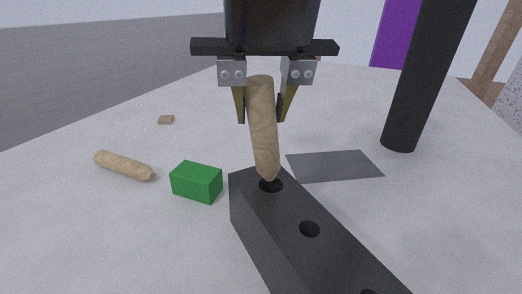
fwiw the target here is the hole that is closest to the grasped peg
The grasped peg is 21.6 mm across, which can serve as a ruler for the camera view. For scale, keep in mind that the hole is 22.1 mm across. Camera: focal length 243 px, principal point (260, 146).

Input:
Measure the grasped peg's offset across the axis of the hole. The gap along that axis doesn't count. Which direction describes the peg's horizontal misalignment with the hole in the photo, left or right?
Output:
Left
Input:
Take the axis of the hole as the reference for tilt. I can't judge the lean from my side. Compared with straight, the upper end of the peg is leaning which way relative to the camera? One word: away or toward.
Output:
toward
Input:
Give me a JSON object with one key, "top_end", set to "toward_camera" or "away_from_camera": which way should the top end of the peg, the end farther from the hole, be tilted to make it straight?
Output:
{"top_end": "away_from_camera"}
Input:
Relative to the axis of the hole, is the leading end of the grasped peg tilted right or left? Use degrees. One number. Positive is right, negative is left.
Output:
8
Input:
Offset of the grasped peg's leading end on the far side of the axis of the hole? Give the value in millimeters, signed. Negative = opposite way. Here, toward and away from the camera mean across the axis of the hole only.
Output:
6.5
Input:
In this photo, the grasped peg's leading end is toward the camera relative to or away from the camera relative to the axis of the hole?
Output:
Away
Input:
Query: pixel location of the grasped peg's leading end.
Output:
(269, 177)
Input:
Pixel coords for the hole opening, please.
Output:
(270, 184)
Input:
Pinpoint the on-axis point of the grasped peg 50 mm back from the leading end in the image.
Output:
(263, 131)
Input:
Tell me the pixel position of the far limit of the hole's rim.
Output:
(271, 176)
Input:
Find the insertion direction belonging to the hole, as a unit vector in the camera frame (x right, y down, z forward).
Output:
[-0.03, 0.85, 0.52]
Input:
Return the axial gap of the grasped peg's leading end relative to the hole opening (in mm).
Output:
2.5 mm
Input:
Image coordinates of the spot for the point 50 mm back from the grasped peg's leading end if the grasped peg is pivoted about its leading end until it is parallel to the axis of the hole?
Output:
(272, 127)
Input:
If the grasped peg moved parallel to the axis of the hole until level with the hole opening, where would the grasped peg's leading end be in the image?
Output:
(269, 179)
